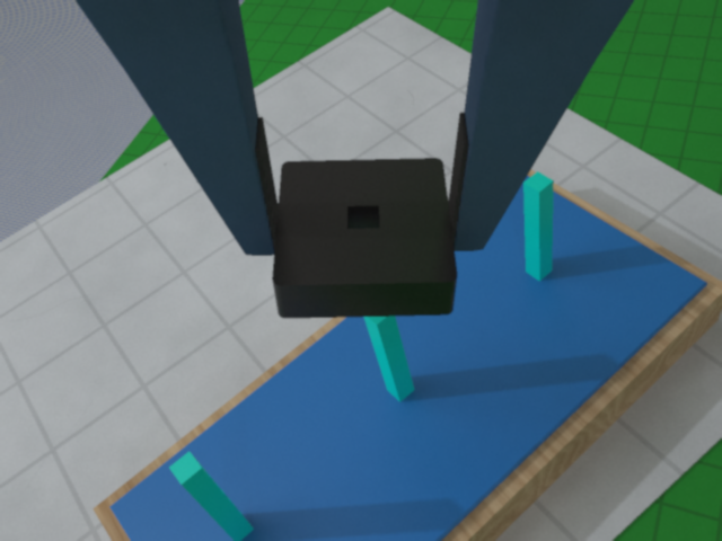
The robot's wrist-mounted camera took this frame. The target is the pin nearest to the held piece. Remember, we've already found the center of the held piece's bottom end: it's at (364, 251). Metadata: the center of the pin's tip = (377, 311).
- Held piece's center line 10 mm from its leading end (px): (363, 222)
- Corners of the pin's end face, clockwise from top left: (362, 312), (379, 298), (393, 311), (376, 324)
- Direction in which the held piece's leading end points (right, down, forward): [0.02, 0.65, 0.76]
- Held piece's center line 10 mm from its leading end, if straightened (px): (356, 223)
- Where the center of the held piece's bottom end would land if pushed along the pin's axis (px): (382, 315)
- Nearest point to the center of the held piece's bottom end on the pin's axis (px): (359, 247)
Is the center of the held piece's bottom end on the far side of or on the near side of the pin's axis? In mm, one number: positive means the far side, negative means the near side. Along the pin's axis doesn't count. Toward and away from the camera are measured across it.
-2
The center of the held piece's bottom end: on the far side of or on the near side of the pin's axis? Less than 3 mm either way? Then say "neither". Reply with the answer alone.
neither
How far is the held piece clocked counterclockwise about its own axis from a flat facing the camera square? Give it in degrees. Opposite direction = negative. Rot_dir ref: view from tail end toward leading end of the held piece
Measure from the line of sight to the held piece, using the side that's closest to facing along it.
0.0
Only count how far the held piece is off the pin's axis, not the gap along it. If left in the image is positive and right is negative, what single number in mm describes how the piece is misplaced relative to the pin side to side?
-1 mm
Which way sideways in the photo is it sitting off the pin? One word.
right
